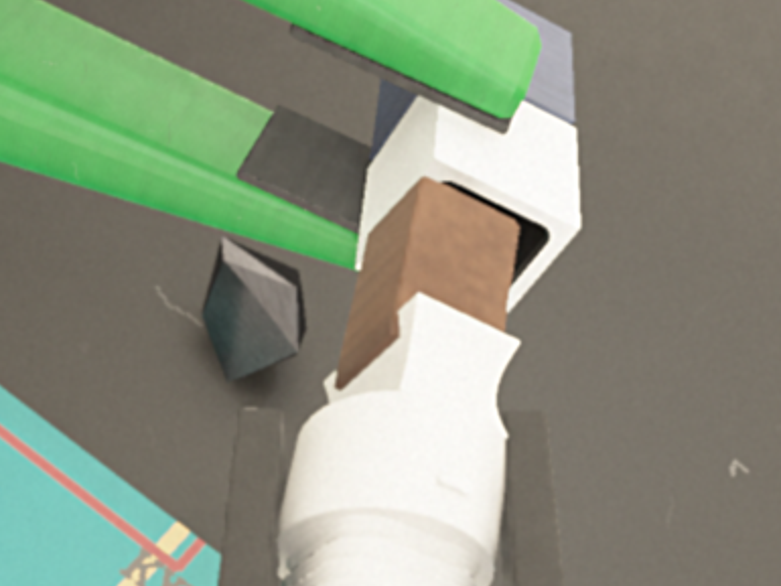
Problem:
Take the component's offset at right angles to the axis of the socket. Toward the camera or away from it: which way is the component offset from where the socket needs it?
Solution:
Toward

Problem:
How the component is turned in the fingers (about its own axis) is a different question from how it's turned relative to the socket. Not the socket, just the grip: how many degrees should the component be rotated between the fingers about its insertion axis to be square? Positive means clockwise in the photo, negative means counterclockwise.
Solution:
-29.1°

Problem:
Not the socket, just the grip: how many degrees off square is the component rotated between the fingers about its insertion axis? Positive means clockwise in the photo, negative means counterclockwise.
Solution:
29.1°

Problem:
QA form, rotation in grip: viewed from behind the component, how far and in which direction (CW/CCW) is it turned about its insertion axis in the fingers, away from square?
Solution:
29.1° CW

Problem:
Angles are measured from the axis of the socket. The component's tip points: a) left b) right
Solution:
b

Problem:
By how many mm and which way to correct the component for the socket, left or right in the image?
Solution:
2.8 mm right

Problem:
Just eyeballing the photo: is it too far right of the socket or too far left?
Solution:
It's too far left.

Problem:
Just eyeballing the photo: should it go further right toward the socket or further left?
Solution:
It should go further right.

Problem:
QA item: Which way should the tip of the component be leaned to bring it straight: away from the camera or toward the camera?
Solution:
The tip should be leaned 10.2° away from the camera.

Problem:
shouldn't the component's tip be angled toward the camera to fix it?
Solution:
no

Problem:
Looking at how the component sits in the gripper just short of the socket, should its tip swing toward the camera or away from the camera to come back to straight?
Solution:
Its tip should swing 10.2° away from the camera.
